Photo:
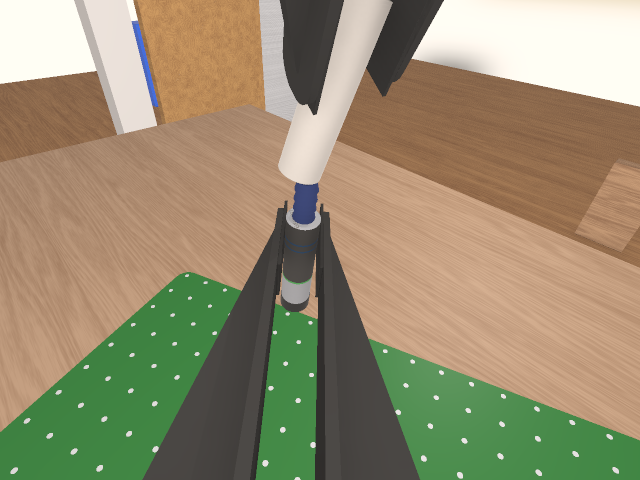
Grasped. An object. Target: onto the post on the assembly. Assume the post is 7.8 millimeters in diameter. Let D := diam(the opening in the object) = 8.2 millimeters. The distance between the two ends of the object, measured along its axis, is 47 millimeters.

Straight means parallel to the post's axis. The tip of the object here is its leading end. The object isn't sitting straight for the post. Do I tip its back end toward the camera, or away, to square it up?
Toward
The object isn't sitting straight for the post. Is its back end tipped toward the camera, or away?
Away
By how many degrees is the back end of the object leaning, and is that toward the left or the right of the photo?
13°, toward the right.
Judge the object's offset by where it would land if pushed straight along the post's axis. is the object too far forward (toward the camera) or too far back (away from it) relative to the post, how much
too far forward, 1.2 mm
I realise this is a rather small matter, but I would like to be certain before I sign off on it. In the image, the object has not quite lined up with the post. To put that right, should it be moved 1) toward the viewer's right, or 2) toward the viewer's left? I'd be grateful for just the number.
1
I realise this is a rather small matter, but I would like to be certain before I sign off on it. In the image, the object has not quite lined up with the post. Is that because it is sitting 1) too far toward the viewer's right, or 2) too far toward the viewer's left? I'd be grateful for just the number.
2
